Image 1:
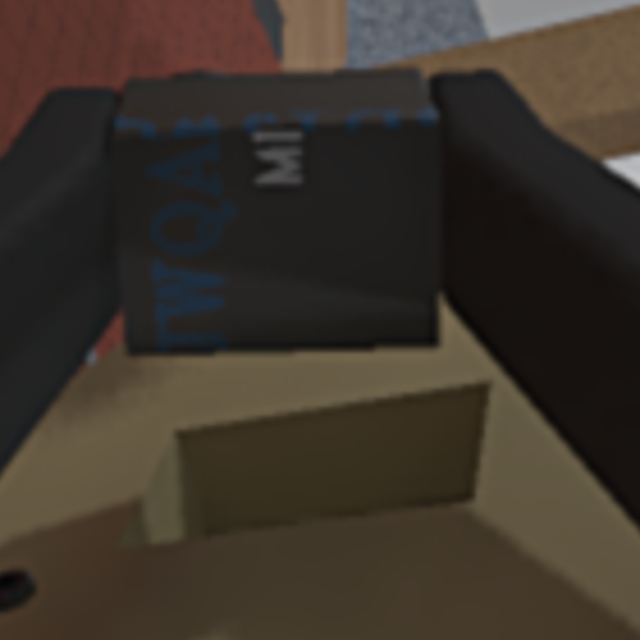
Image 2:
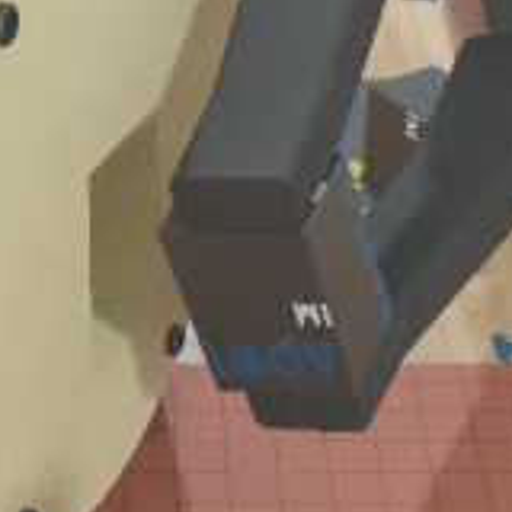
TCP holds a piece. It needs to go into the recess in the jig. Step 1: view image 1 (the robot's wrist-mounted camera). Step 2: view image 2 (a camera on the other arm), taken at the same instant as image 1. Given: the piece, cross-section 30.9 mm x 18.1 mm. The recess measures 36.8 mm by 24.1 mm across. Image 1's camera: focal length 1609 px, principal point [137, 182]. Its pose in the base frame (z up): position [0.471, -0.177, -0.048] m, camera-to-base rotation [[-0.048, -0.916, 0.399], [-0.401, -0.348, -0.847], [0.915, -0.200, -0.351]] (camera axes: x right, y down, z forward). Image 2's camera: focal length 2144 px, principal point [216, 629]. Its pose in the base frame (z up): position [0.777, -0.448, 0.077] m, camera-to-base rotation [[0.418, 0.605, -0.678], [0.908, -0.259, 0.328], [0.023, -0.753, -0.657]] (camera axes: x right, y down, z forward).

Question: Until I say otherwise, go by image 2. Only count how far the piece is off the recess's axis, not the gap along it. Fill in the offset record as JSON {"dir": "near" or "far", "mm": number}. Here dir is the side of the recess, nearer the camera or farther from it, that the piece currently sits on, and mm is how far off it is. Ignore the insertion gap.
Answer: {"dir": "near", "mm": 3.2}
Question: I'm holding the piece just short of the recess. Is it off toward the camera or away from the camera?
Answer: It's off toward the camera.
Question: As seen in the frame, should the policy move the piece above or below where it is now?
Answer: Above
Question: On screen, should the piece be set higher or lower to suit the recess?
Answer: higher
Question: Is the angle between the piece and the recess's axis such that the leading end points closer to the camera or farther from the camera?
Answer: farther
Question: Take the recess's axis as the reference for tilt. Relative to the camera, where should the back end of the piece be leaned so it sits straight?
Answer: Away from the camera
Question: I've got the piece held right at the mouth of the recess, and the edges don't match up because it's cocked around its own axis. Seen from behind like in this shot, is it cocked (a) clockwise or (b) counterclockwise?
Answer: b
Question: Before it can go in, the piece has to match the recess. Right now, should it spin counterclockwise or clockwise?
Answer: clockwise
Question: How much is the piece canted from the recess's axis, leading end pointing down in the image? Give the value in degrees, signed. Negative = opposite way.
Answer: 11.7
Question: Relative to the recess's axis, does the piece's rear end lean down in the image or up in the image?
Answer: up
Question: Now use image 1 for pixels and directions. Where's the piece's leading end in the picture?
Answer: [280, 316]
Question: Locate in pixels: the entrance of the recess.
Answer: [309, 462]
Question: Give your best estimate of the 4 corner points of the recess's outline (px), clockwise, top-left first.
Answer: [174, 430], [491, 380], [474, 500], [116, 548]
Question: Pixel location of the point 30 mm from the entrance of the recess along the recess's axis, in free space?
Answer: [225, 201]
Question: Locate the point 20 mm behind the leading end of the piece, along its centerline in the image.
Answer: [273, 133]
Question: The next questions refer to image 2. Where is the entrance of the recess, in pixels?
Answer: [123, 246]
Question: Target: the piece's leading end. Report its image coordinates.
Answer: [207, 274]
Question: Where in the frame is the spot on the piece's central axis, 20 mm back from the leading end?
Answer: [328, 275]
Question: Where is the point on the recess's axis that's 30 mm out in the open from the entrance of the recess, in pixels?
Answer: [305, 290]
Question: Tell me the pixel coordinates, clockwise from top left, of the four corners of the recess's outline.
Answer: [156, 103], [155, 309], [92, 385], [88, 174]
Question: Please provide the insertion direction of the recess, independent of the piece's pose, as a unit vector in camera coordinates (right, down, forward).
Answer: [-0.92, -0.27, 0.28]
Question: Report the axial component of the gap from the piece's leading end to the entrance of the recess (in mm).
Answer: 15.4 mm
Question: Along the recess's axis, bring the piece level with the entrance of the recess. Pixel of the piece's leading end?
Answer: [114, 251]
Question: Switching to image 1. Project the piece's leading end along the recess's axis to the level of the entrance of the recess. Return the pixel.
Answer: [321, 445]
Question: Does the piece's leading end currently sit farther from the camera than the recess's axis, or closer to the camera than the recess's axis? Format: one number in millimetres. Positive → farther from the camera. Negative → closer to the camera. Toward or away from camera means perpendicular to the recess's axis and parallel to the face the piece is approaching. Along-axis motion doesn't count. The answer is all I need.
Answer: 2.9
